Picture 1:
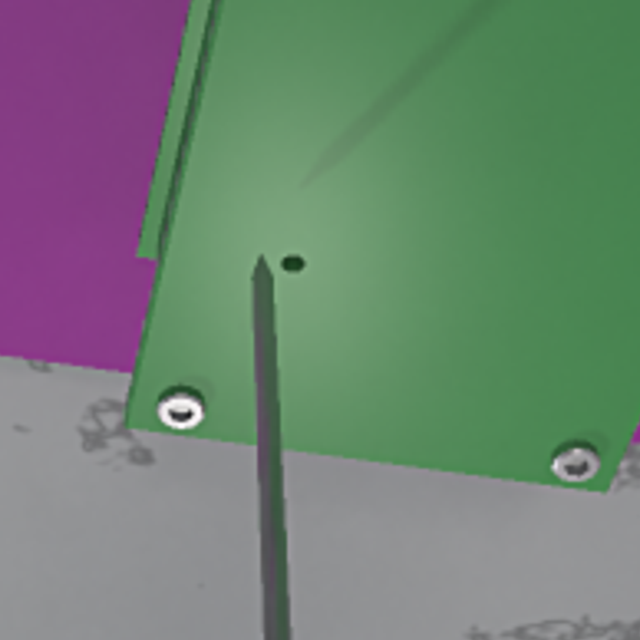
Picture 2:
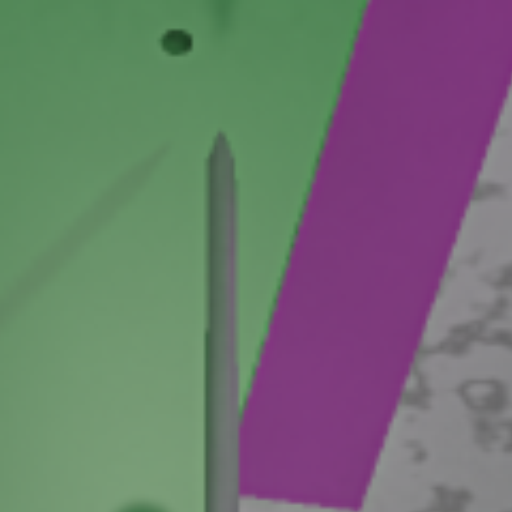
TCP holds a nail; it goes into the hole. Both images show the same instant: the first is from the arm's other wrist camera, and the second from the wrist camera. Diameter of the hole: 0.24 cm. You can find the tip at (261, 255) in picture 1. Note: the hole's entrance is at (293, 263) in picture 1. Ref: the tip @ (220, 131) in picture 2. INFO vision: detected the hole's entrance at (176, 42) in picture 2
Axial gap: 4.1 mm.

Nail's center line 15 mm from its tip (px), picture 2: (221, 292)

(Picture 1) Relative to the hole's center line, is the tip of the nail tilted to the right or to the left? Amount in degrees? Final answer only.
1 degree left
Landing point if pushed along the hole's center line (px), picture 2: (219, 94)
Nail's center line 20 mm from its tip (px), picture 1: (267, 411)

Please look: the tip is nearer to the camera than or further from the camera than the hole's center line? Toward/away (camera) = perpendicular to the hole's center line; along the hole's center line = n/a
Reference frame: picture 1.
Nearer
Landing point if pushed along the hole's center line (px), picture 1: (261, 226)
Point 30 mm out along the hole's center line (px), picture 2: (178, 357)

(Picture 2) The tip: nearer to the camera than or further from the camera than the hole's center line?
Further

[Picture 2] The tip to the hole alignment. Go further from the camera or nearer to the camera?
Nearer
